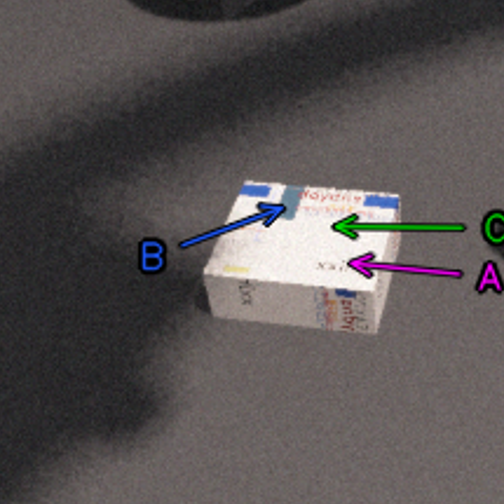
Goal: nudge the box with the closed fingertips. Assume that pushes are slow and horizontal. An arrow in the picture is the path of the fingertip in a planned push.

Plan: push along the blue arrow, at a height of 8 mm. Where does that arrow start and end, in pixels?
From (181, 245) to (281, 208)

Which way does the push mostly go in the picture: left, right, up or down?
right

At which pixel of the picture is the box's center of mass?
(307, 254)

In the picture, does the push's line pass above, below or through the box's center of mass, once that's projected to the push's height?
Above it

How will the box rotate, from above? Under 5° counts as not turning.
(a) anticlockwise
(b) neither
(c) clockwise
c
